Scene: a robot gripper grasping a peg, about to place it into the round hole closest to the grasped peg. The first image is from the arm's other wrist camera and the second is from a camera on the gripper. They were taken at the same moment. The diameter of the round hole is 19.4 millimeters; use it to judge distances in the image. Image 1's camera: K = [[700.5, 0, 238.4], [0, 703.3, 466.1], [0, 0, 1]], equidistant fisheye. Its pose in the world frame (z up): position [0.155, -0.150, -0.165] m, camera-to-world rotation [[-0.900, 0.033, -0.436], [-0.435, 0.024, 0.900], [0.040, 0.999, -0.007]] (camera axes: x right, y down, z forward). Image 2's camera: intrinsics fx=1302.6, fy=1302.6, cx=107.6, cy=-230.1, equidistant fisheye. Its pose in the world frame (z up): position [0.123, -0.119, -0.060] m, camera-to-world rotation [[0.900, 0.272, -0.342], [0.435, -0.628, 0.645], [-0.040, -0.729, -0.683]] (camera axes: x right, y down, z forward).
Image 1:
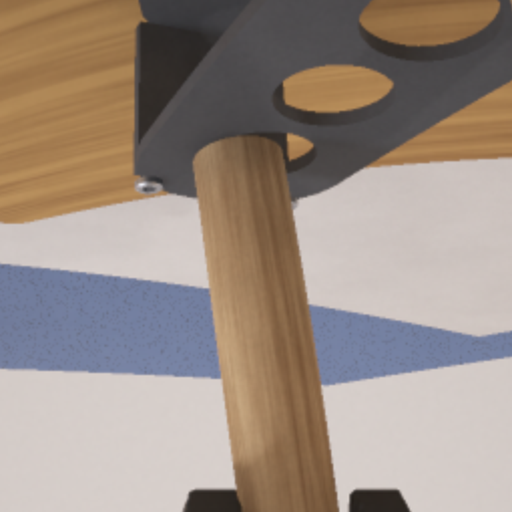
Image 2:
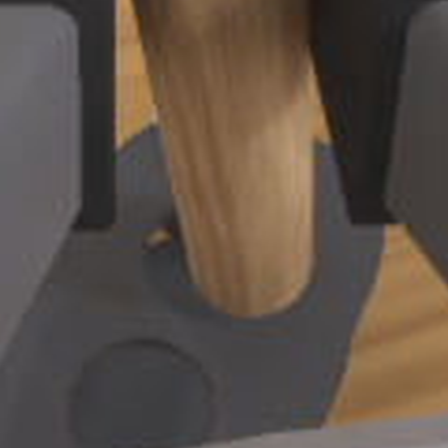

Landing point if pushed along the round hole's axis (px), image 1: (237, 153)

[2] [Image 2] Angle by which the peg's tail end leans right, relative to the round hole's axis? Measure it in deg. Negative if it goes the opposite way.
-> -5
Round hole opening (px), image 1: (263, 155)

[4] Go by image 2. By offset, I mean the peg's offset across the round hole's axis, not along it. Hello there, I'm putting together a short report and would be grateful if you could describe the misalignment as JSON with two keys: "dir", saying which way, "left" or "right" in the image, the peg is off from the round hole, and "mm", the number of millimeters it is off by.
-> {"dir": "right", "mm": 4.8}

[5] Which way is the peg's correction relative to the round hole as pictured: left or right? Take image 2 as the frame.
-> Left
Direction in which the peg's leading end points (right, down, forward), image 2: [0.13, 0.68, 0.72]
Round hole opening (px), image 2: (215, 257)
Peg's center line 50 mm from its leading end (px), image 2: (230, 81)
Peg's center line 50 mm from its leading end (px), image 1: (278, 433)
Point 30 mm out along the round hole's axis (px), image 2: (222, 147)
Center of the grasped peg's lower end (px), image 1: (237, 158)
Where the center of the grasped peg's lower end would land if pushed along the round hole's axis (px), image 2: (250, 264)
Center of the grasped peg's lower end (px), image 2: (250, 261)

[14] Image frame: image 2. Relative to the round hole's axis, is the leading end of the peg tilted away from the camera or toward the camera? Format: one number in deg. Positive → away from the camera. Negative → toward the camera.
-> 4

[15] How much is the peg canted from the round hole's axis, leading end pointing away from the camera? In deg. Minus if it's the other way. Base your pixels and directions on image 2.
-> 4
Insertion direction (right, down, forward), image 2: [0.04, 0.73, 0.68]

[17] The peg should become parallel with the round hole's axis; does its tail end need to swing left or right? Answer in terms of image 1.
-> Left

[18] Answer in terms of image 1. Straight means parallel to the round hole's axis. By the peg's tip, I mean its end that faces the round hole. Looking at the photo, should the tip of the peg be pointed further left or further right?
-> It should be pointed further right.

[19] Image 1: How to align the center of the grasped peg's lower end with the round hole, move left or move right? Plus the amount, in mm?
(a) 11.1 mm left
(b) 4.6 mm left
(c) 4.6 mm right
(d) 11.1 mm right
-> c

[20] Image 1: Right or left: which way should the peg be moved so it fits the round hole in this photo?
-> right
